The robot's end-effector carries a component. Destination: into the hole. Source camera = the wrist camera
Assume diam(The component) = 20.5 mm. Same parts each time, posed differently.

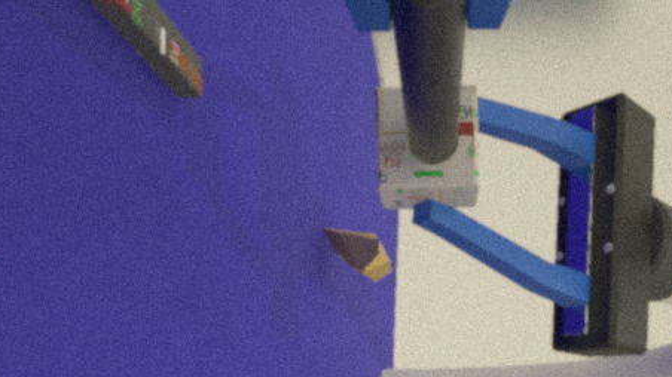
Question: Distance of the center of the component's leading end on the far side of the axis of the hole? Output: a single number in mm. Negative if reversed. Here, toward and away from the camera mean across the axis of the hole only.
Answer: 0

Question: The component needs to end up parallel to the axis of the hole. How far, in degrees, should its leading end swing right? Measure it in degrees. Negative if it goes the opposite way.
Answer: 0

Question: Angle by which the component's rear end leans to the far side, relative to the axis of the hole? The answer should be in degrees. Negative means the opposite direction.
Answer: 0
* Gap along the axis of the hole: 6 mm

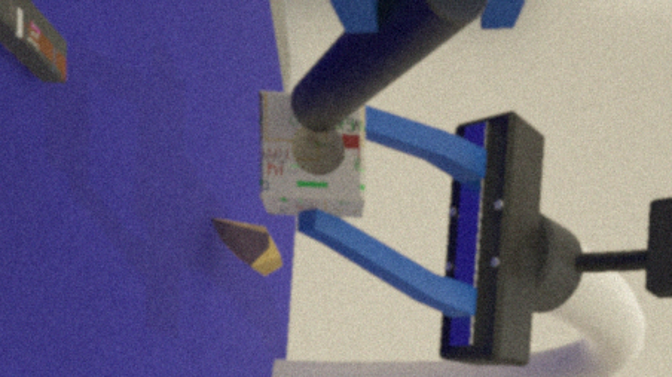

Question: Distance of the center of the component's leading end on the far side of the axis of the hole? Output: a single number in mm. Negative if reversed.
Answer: 13

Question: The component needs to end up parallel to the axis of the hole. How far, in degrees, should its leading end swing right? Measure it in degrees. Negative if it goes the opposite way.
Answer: 19

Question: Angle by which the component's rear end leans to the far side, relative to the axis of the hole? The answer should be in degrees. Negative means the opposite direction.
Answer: -5
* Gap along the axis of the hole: 13 mm

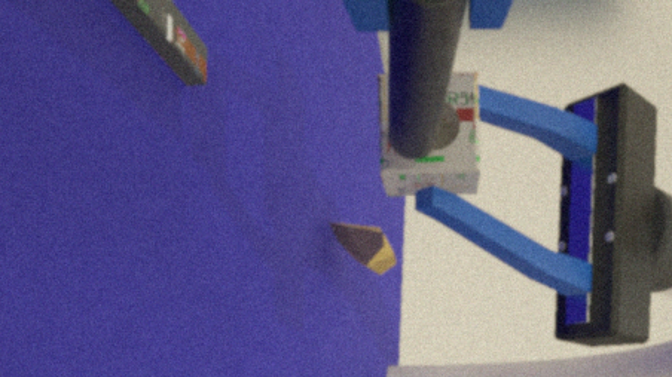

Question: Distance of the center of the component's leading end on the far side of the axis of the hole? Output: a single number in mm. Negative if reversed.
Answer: -7

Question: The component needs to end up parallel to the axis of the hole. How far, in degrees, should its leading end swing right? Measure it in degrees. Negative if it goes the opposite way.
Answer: 5
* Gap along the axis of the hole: 10 mm

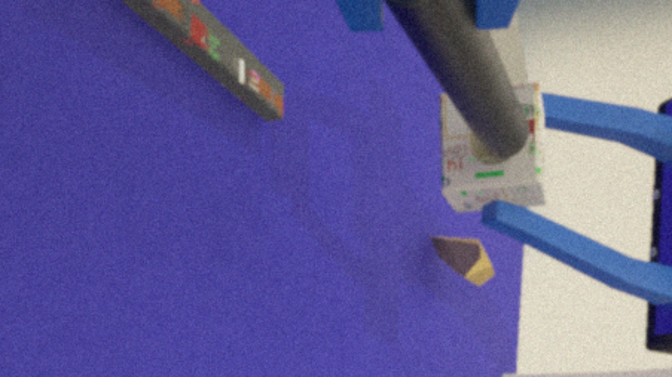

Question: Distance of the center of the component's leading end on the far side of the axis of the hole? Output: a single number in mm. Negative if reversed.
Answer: -4

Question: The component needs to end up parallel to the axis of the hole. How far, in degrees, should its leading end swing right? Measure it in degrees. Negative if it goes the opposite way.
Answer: -4

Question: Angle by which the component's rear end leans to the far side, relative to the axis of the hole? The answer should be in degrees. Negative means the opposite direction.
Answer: 2
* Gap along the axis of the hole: 11 mm

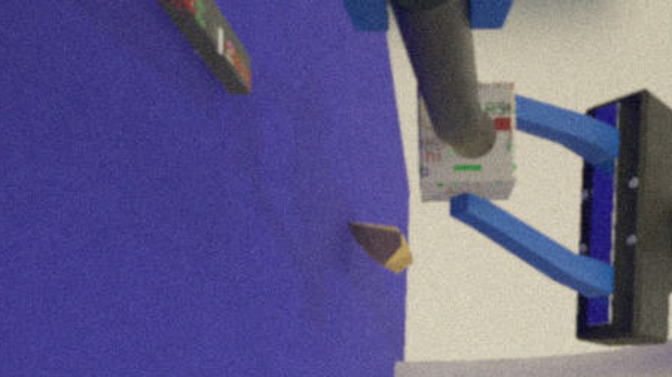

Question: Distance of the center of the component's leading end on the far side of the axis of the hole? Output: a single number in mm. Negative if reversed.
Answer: -1

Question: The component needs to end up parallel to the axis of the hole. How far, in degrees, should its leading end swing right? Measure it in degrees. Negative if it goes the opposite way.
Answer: -5

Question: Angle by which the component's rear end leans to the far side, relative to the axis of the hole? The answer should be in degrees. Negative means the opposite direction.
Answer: -4
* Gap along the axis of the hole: 17 mm

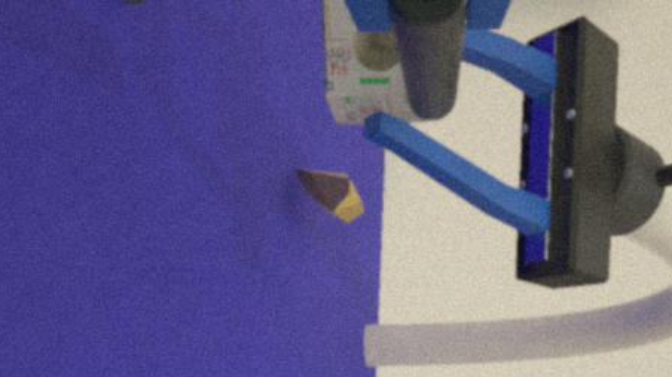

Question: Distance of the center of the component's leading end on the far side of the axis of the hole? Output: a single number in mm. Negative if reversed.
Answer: -26

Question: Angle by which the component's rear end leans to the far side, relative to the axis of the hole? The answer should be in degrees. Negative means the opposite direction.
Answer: -8
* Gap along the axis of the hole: 10 mm

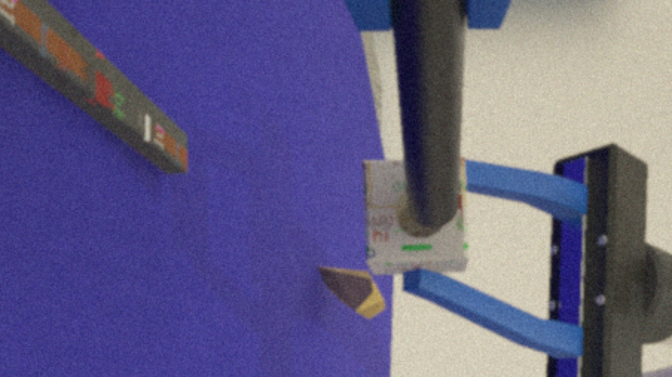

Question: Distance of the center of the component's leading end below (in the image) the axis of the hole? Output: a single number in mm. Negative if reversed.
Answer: -1

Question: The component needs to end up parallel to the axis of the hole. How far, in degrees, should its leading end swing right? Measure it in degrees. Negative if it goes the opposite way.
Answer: 0

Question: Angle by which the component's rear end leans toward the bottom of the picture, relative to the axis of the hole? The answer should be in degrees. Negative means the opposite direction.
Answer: -20

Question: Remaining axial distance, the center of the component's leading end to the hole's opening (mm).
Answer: Can't tell exactly from nearly end-on: about 4 to 33 mm. A side view would settle it.

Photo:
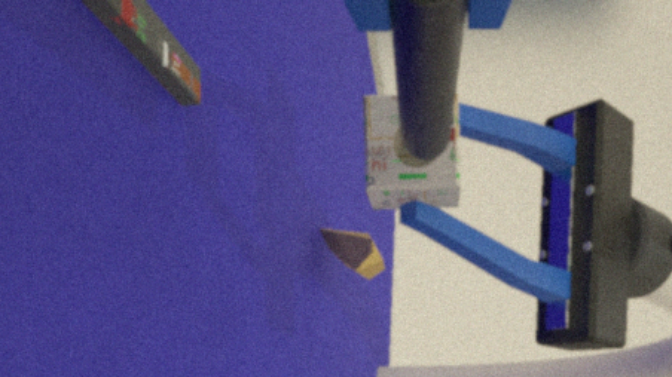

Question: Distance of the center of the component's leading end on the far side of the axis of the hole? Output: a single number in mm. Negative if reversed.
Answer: -5

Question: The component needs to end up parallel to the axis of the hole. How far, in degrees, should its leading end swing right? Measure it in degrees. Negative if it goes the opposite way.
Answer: 2

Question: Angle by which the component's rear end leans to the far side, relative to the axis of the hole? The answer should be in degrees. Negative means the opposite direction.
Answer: 0
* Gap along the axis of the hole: 25 mm
